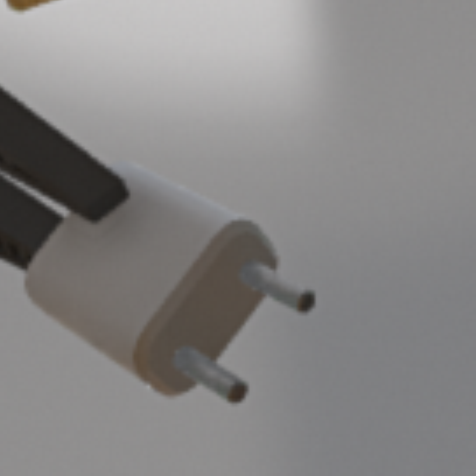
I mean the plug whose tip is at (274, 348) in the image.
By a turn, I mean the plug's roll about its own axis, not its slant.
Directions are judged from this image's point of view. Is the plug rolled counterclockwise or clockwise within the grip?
Counterclockwise
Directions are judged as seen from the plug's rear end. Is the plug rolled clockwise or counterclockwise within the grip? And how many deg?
17° clockwise
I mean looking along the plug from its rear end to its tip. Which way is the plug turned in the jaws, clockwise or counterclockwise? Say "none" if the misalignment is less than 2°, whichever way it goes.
Clockwise
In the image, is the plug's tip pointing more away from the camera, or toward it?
Toward
